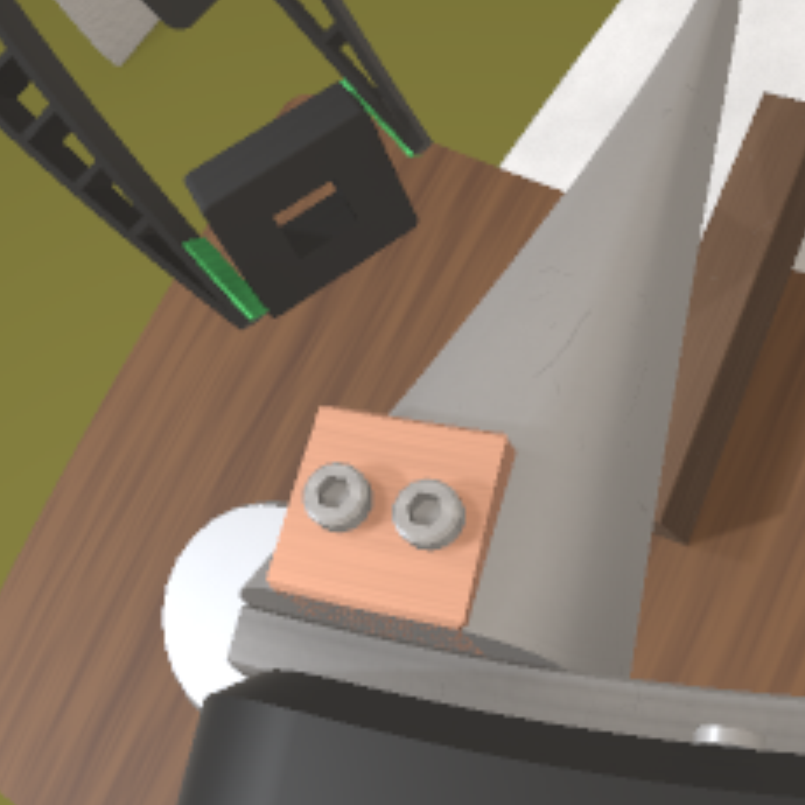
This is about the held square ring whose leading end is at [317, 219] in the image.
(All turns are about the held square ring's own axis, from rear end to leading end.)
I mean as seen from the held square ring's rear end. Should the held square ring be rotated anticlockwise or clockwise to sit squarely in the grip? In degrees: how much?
18.5° clockwise
